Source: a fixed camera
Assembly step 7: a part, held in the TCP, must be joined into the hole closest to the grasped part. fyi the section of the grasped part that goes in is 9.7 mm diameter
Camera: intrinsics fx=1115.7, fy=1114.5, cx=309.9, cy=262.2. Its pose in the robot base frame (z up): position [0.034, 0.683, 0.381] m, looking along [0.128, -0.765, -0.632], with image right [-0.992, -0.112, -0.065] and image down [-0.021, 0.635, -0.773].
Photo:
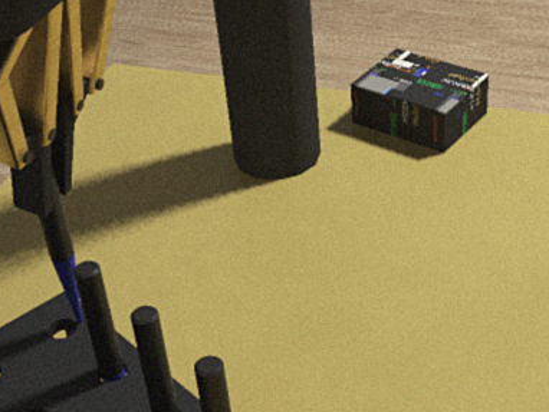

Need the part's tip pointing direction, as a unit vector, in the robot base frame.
[0.00, 0.00, -1.00]
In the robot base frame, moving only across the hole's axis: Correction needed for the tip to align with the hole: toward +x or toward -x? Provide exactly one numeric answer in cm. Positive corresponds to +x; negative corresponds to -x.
0.6
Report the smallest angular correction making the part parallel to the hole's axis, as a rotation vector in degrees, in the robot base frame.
[0, 0, 0]
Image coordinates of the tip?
x=79, y=321
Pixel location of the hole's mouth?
x=62, y=328
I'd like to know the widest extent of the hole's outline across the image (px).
30 px
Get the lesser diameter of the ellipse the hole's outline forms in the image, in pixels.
19 px
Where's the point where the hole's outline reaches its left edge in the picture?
x=48, y=332
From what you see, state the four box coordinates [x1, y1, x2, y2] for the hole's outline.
[48, 318, 77, 338]
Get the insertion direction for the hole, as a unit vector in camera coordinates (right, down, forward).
[0.06, 0.77, 0.63]
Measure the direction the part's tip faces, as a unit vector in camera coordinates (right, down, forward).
[0.06, 0.77, 0.63]
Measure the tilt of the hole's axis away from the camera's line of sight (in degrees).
50 deg
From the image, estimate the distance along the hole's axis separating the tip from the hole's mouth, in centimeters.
0.1 cm
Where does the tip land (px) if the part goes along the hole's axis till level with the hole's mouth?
x=80, y=322
